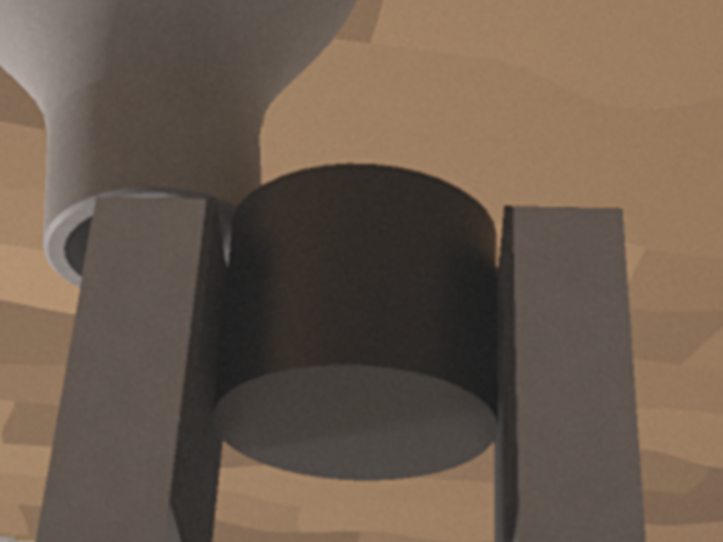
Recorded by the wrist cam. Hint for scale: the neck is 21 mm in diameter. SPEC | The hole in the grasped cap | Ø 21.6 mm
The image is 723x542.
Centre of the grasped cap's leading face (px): (364, 234)
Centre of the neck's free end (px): (155, 251)
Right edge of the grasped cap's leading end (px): (496, 241)
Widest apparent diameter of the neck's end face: 212 px
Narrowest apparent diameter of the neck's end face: 110 px
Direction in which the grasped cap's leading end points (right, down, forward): [0.02, -0.87, 0.50]

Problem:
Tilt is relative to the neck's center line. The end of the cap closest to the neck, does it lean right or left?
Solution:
It leans right.

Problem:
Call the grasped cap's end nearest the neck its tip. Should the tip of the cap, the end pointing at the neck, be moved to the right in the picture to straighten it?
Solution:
No

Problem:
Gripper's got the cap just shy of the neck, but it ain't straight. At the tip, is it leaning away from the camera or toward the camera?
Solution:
Toward

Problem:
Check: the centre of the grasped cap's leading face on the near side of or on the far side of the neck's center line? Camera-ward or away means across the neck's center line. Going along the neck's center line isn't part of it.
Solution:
Near side
